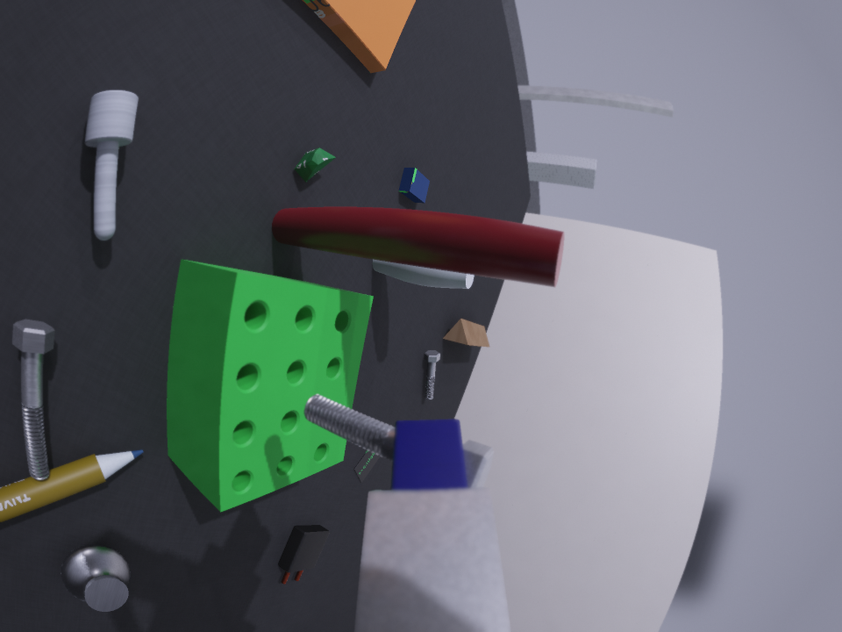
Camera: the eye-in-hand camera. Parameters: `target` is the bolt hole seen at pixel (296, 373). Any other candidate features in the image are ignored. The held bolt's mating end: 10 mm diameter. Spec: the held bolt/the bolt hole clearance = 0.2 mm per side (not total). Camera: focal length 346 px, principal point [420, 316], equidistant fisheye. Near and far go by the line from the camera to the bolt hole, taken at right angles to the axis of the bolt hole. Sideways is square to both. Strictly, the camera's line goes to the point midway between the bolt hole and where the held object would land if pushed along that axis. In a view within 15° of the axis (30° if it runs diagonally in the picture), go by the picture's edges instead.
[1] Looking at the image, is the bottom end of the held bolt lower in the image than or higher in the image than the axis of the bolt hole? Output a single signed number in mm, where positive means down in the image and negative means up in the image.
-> 9.2

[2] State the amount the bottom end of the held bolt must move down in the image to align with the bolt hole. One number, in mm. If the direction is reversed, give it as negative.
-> -9.2

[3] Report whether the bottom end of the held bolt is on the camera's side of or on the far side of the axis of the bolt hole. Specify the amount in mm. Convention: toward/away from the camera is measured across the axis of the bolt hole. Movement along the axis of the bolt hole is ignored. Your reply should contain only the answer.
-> Camera's side, 18.2 mm

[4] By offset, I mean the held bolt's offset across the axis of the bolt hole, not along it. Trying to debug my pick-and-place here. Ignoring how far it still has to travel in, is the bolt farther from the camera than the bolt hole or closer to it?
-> Closer
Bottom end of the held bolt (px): [313, 407]
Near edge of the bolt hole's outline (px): [289, 369]
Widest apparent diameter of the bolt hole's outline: 24 px
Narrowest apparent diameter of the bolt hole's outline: 16 px
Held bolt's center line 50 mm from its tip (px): [449, 466]
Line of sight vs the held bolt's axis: 53°
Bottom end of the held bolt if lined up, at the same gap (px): [349, 396]
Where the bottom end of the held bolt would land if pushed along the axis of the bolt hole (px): [259, 379]
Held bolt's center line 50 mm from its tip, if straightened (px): [449, 466]
